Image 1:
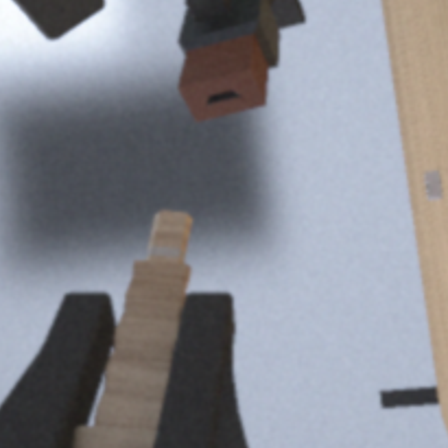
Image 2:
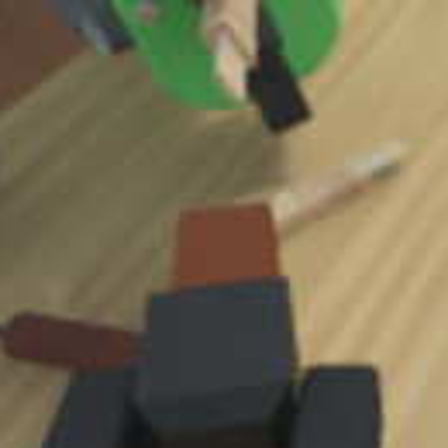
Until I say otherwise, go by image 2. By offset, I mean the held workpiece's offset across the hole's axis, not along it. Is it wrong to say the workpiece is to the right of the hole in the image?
Yes
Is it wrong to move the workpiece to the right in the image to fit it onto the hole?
No
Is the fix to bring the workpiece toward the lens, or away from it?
Away from the lens, 4 mm.
